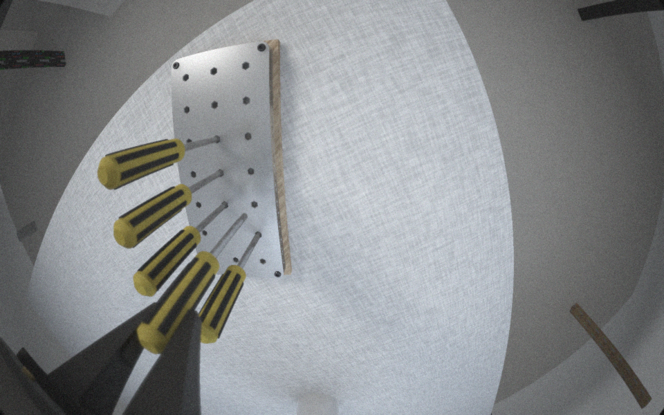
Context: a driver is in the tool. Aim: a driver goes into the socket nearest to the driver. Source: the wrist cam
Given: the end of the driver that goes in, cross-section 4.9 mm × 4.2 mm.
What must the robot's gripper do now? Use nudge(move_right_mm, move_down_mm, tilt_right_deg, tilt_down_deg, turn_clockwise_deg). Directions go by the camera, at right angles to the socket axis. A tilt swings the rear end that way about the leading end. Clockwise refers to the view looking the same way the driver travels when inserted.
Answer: nudge(0.1, 0.0, 0, 0, 0)
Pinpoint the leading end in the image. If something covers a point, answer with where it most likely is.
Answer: (244, 215)
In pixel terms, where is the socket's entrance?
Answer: (254, 204)
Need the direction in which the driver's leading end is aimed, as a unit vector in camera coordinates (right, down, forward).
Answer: [0.01, -0.36, 0.93]
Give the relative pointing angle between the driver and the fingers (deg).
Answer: 0°
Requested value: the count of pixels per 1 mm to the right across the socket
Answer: 1.2
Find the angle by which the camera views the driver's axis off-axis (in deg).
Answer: 31°
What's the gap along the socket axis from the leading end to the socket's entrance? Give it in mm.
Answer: 22 mm
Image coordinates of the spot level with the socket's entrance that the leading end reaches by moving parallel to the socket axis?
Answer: (254, 204)
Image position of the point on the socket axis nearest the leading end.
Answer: (245, 215)
